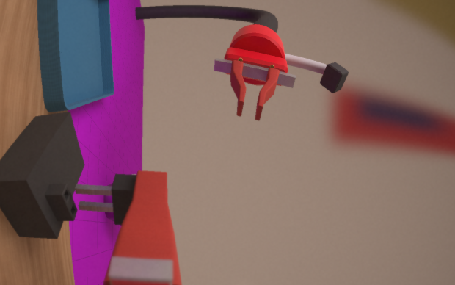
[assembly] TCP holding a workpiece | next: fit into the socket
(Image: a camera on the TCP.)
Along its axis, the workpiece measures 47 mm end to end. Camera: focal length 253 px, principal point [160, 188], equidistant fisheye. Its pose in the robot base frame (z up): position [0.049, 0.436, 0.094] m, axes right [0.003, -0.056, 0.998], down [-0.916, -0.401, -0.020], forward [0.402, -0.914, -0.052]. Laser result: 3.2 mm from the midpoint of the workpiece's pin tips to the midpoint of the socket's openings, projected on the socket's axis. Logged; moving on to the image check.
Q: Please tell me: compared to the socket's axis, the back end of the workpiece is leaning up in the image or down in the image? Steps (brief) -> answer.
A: Tip at [77, 197]
20 mm back along its center line: [113, 199]
If it were straight, that would be at [112, 197]
The difference has a component of 2.6 px down in the image
At about 1.87 px/mm, that's 2.6 / 1.87 = 1.4 mm
Its back end leans asin(1.4 / 20) = 4° that way, so its tip points up in the image
Final answer: down
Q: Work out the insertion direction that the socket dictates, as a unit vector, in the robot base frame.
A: [0.00, 0.00, -1.00]
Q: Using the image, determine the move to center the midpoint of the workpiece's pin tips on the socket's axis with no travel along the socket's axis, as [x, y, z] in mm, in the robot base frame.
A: [-3.8, 1.5, 0.0]
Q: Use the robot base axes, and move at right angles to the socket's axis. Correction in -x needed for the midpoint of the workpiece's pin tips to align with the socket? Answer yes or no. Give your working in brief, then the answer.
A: Move down in the image ≈ 2.9 mm, along [-0.93, -0.36, 0.00]
Move away from the camera ≈ -2.8 mm, along [0.36, -0.93, 0.00]
x: 2.9 × -0.93 + -2.8 × 0.36 = -3.7 mm
Final answer: yes
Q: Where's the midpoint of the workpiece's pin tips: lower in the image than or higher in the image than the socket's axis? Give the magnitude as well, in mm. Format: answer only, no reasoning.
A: higher, 2.9 mm
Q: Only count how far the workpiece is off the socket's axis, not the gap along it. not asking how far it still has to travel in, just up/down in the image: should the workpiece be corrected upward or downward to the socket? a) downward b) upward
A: a
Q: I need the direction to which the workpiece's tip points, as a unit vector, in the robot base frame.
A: [0.04, 0.10, -0.99]
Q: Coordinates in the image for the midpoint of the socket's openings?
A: [70, 202]
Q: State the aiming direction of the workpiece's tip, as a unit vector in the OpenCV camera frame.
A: [-1.00, -0.05, -0.02]
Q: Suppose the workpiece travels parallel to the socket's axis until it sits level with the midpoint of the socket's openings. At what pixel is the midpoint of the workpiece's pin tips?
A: [72, 197]
